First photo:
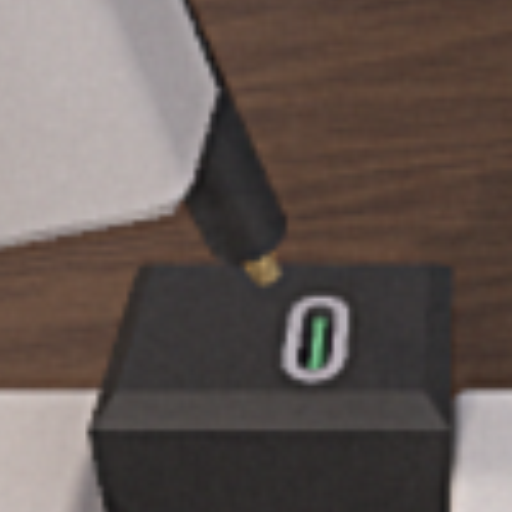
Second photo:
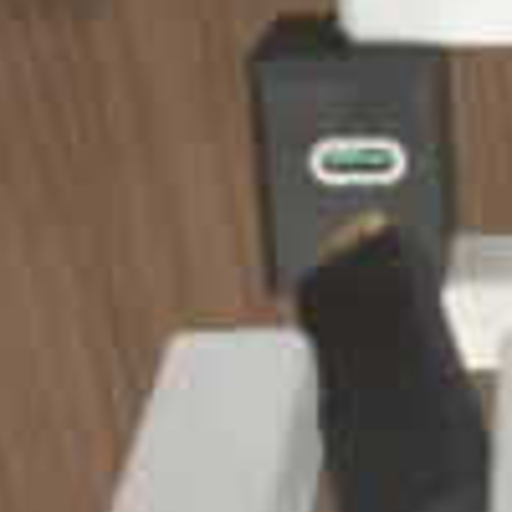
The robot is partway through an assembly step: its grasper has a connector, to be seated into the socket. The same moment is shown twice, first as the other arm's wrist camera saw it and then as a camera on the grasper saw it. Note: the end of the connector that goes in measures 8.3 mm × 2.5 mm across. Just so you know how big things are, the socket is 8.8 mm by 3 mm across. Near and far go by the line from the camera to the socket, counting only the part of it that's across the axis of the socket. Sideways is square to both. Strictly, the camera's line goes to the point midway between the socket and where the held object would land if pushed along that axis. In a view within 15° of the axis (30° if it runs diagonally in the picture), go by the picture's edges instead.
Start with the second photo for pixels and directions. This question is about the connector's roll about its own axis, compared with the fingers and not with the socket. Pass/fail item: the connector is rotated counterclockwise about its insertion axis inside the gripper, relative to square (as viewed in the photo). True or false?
True
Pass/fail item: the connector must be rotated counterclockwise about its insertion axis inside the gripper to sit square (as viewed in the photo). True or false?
False
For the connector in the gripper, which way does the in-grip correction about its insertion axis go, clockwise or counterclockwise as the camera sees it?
clockwise
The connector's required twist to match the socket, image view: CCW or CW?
CW
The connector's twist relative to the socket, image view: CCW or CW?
CCW
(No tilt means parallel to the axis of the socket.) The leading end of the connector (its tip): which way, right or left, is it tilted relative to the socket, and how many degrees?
Left, 18°
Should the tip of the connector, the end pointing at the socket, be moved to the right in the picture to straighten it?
Yes
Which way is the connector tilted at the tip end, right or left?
Left
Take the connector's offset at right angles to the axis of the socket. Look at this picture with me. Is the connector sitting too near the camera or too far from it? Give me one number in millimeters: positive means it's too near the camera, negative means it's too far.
-4.5 mm
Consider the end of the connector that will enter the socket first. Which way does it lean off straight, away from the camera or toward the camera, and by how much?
Toward the camera, 3°
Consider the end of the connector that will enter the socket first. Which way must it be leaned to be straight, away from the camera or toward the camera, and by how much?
Away from the camera, 3°
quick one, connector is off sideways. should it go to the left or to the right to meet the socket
to the left
